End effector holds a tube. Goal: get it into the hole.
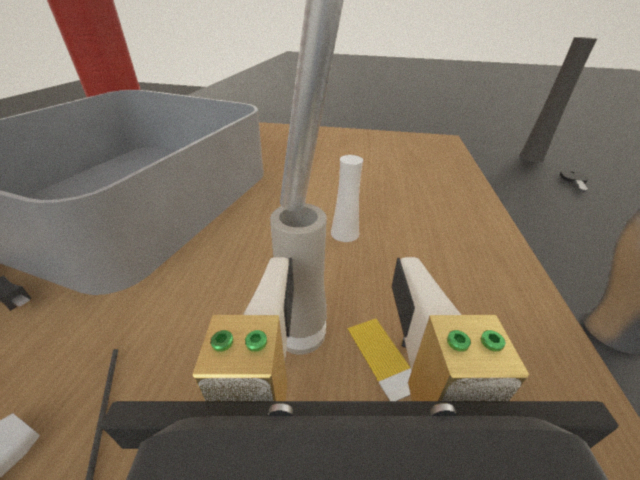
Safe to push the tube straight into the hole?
No. Swing the tube's top 9 degrees left and 4 degrees away from the camera, pivoting on its bottom. Shift the tube 2.2 mm right and 4.3 mm towards the camera. Then push it straight in.
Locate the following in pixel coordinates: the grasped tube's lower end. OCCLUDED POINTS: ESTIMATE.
(292, 203)
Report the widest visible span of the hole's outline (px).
39
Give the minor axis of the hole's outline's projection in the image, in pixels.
21
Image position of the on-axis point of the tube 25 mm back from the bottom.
(302, 141)
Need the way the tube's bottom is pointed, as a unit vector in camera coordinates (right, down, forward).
[-0.19, 0.74, 0.64]
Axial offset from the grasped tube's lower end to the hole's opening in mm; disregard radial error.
3.1 mm
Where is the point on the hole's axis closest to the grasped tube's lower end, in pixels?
(298, 209)
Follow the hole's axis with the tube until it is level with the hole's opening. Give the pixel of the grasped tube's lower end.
(292, 210)
